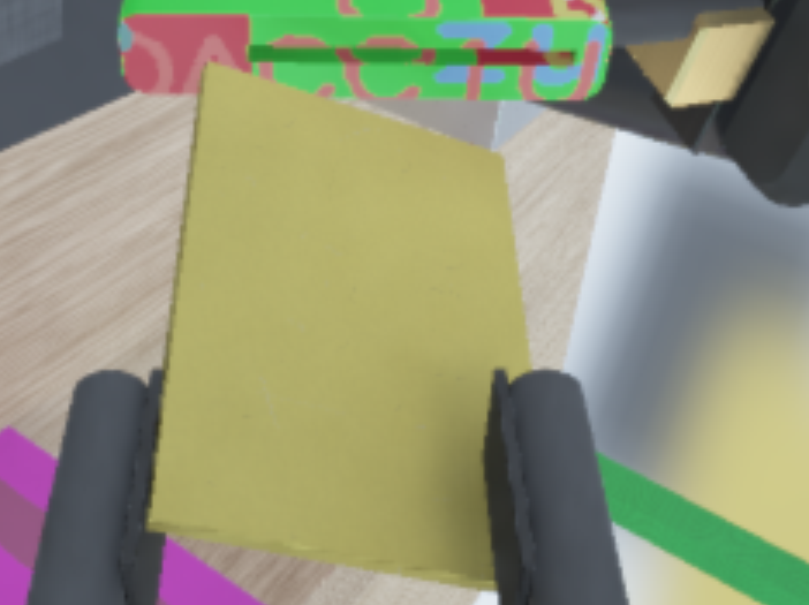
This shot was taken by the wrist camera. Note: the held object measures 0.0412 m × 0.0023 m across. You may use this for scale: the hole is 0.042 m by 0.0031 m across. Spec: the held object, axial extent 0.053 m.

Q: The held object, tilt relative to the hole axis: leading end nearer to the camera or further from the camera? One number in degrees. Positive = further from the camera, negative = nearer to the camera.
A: -2

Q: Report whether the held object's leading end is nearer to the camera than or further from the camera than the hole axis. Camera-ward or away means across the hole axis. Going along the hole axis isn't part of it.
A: further

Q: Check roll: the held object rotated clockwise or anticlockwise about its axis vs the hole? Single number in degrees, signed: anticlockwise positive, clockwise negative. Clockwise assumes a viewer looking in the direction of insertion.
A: -25

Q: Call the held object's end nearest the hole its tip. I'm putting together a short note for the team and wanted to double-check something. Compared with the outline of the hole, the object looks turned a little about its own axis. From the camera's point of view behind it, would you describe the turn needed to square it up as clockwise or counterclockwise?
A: Counterclockwise

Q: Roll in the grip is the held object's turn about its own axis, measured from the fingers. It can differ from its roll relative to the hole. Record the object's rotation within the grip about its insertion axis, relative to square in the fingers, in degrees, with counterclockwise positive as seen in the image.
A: -25°

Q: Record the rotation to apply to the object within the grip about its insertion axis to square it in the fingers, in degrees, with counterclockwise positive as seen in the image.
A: +25°

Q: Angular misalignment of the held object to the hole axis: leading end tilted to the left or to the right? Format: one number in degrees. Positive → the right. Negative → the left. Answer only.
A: 0

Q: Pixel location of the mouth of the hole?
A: (411, 56)

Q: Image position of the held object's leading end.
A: (357, 113)

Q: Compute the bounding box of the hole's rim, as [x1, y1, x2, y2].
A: [245, 45, 577, 66]

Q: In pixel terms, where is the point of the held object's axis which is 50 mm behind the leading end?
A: (362, 528)

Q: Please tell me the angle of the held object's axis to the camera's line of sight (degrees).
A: 49°

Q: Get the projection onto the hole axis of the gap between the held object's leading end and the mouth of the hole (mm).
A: 5.8 mm

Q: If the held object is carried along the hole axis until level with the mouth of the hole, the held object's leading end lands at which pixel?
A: (357, 79)
